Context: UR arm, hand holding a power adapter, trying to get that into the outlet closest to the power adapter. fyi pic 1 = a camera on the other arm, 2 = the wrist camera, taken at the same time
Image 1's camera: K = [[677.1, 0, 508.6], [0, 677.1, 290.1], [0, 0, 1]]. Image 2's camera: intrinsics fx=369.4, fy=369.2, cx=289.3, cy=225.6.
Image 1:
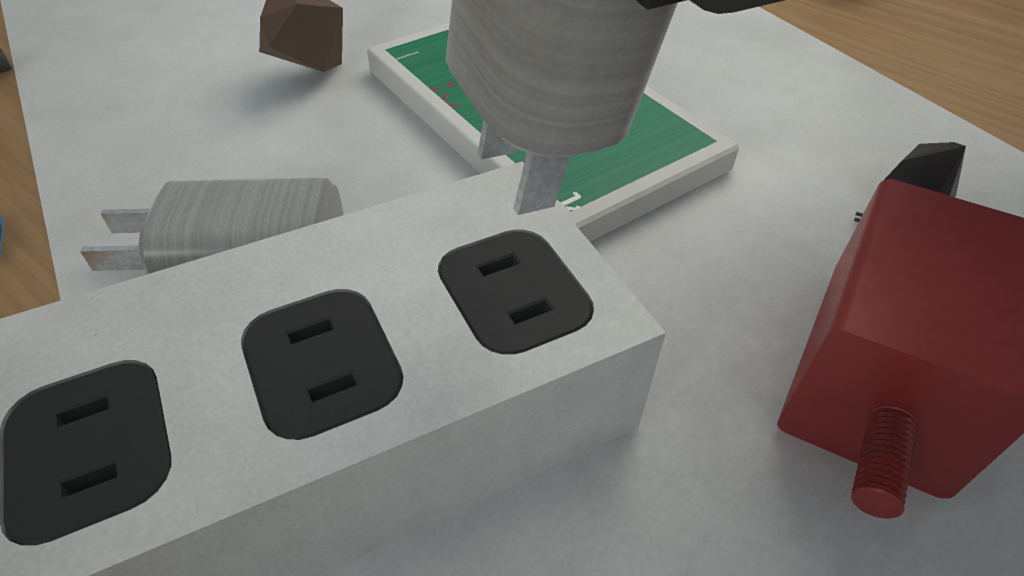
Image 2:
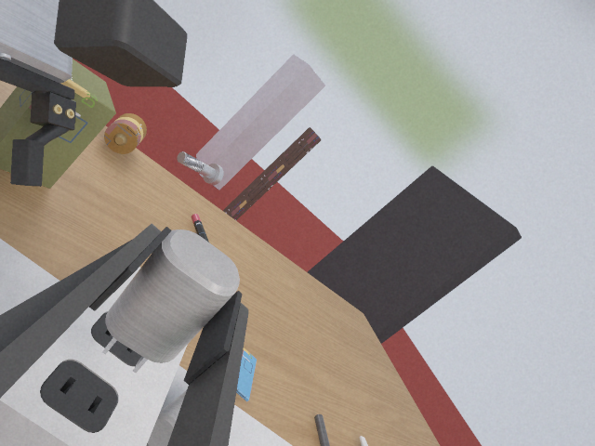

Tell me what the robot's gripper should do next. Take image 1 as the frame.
Tilt the power adapter's rear end 9° left and 3° to the far side, pivoting on its tip. Then guide it straight in.
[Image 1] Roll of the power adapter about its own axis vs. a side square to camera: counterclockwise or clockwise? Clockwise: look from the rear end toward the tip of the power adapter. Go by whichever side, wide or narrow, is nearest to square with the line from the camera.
Counterclockwise
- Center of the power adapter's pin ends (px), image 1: (514,181)
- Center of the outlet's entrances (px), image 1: (513,286)
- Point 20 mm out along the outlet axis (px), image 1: (515,201)
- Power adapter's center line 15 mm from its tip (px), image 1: (533,99)
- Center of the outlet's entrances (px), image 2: (82,394)
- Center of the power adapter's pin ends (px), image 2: (122,357)
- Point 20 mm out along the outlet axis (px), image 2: (115,364)
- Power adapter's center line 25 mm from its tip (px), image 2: (157,316)
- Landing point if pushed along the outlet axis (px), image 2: (82,393)
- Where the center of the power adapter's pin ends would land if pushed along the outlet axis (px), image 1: (512,287)
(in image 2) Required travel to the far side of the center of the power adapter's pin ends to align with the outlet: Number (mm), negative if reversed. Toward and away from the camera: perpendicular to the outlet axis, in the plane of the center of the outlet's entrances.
-0.3
